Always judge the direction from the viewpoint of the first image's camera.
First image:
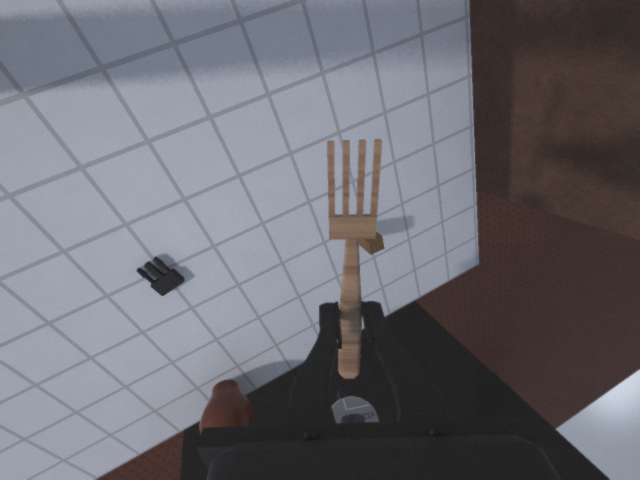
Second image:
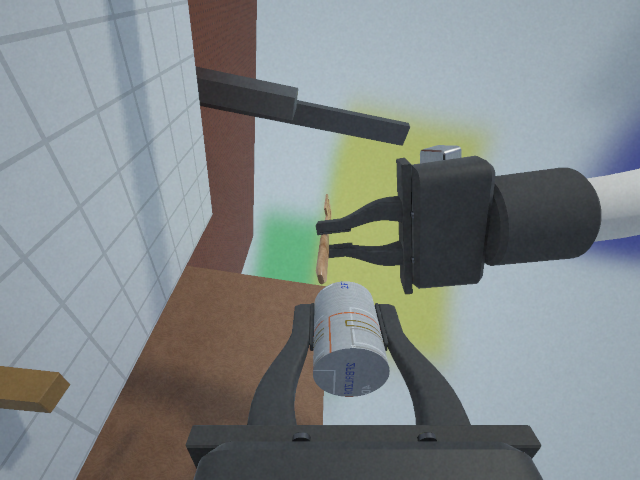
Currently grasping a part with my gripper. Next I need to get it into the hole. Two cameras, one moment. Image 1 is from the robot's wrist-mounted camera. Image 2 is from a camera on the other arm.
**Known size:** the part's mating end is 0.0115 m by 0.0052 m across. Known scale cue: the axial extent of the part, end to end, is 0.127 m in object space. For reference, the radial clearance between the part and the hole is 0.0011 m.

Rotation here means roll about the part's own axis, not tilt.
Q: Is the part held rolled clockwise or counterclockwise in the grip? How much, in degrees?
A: Clockwise, 3.3°

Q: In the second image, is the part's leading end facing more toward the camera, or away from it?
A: Toward
